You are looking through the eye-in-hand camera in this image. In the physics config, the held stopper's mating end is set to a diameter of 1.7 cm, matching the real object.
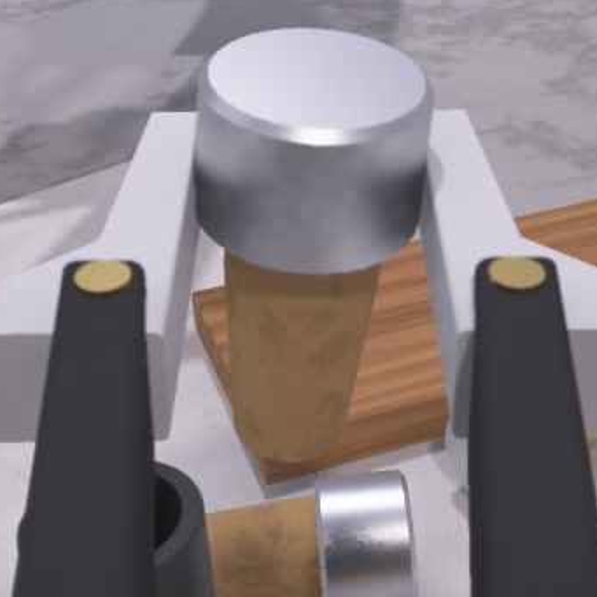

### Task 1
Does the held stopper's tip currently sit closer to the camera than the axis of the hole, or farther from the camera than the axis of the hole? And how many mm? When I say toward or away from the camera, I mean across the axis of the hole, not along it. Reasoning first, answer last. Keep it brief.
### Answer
Leading end at (289, 420), hole at (110, 517)
Gap along the axis ≈ 12.9 mm
Pushed straight in, it lands at (297, 509)
Its miss has a component of 24.5 px closer to the camera
Scale that way ≈ 5.62 px/mm
Offset = 24.5 / 5.62 = 4.4 mm
Answer: closer, 4.4 mm

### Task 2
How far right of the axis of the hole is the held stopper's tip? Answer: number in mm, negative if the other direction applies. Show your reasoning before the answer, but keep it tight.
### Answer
Leading end at (289, 420), hole at (110, 517)
Gap along the axis ≈ 12.9 mm
Pushed straight in, it lands at (297, 509)
Its miss has a component of 186.6 px right
Scale that way ≈ 8.34 px/mm
Offset = 186.6 / 8.34 = 22.4 mm
Answer: 22.4

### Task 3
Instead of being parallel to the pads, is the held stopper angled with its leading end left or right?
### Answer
left

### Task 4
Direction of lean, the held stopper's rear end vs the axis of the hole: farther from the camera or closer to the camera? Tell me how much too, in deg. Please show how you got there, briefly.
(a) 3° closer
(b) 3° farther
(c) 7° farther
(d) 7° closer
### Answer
Leading end at (289, 420)
30 mm back along its center line: (306, 205)
If it were straight, that would be at (267, 191)
The difference has a component of 16.3 px closer to the camera
At about 4.35 px/mm, that's 16.3 / 4.35 = 3.7 mm
Its rear end leans asin(3.7 / 30) = 7° that way, so its leading end points farther from the camera
Answer: d

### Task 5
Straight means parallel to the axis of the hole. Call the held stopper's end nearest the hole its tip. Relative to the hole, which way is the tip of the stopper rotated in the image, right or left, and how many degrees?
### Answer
Left, 7 degrees

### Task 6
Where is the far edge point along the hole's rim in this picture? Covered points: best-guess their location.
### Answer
(109, 470)

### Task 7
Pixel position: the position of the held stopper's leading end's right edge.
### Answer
(343, 416)

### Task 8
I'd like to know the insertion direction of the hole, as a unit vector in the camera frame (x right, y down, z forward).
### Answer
[0.07, 0.93, 0.36]

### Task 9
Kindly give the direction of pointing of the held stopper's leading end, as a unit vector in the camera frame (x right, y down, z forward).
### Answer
[-0.07, 0.89, 0.46]
